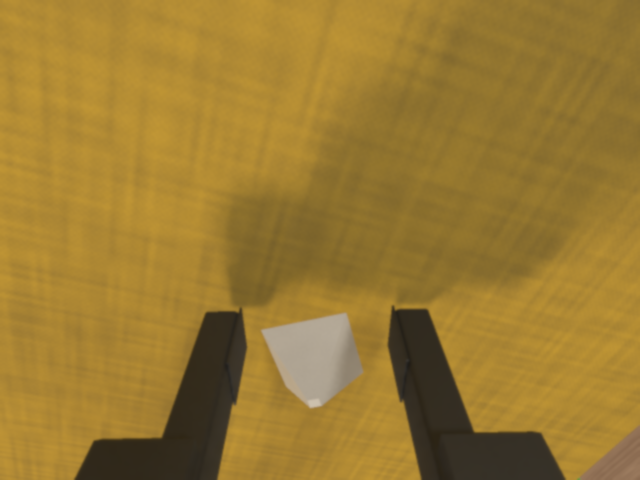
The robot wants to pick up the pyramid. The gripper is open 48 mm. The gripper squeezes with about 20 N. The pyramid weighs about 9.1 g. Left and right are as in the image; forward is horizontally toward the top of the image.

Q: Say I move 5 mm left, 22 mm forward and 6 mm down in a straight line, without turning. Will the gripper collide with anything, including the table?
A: No
